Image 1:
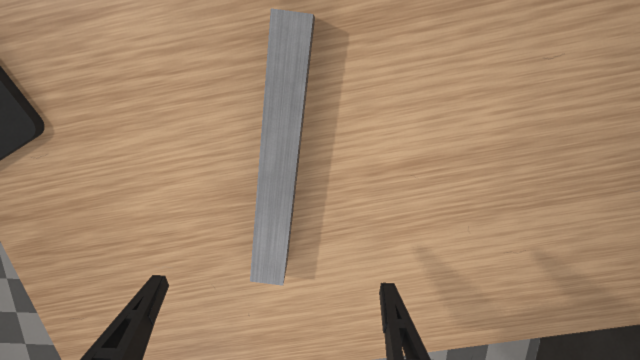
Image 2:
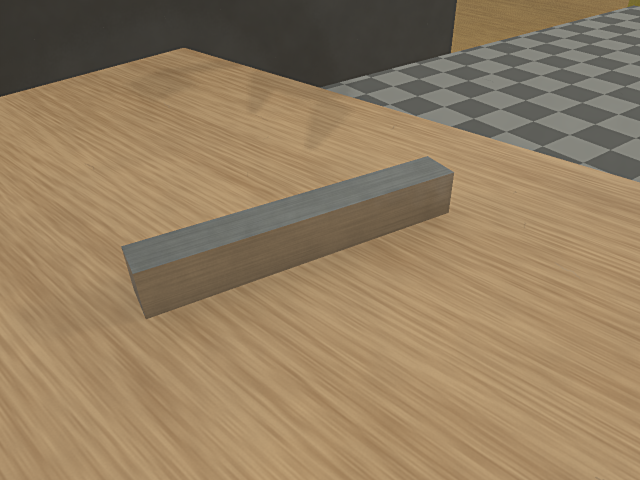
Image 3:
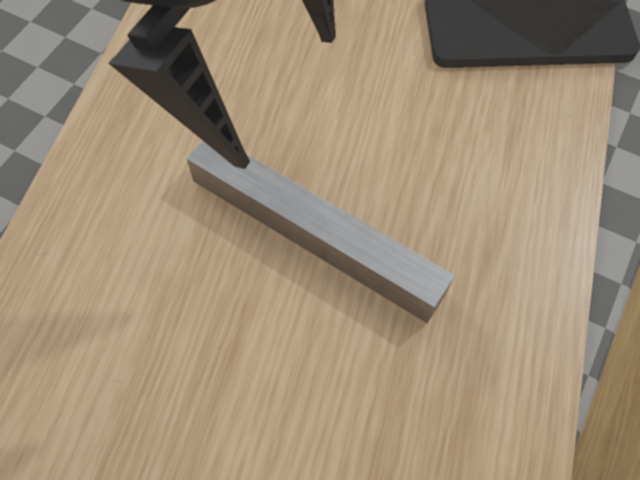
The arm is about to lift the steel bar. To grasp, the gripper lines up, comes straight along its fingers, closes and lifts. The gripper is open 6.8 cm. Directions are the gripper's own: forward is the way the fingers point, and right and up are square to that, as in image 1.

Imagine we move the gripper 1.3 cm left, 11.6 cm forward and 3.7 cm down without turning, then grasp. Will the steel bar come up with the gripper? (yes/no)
yes
